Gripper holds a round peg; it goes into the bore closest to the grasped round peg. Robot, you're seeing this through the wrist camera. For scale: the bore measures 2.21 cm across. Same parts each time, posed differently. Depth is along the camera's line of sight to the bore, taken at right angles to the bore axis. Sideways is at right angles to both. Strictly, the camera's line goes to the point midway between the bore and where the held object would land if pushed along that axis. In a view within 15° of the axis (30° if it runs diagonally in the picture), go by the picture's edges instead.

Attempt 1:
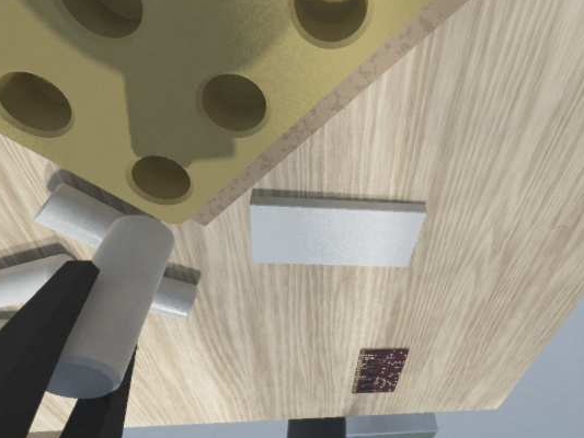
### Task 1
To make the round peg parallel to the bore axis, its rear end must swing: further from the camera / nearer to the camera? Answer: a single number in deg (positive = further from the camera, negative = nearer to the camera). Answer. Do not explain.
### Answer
2
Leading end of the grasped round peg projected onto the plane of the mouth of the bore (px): [163, 191]

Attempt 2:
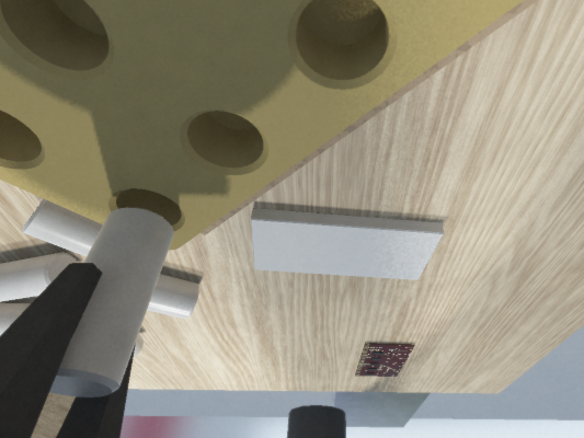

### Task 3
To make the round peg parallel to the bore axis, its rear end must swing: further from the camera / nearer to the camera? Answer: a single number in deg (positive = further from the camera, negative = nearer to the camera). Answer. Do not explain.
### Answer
0
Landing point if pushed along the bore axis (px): [147, 212]

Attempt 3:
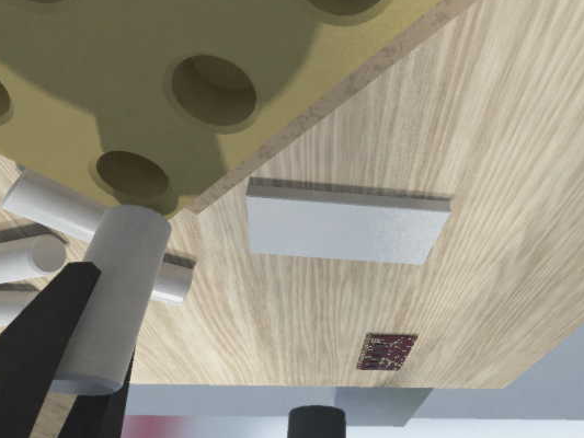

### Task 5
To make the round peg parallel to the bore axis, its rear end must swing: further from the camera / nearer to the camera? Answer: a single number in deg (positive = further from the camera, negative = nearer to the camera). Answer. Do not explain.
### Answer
-3
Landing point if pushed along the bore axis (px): [146, 206]

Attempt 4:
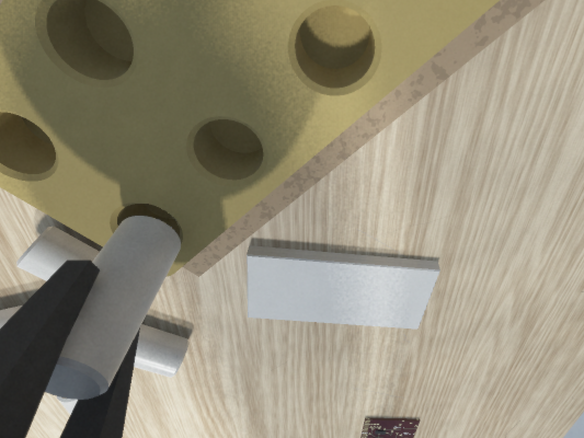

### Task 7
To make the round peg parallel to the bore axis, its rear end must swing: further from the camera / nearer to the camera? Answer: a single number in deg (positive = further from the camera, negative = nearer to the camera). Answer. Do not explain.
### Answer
-5
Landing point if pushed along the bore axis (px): [155, 230]

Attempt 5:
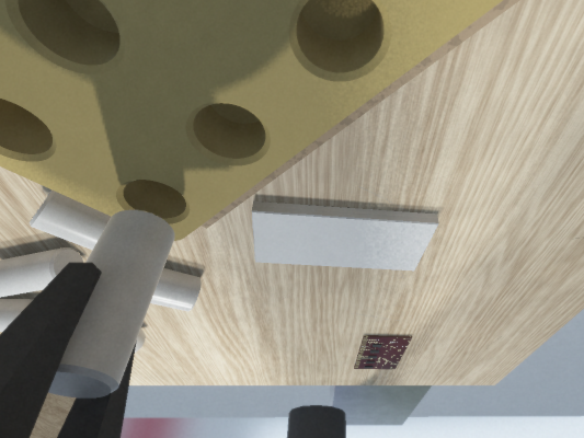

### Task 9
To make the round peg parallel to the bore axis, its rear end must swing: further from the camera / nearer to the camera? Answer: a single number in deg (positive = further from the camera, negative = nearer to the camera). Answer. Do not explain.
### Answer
3
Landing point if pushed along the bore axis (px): [154, 203]
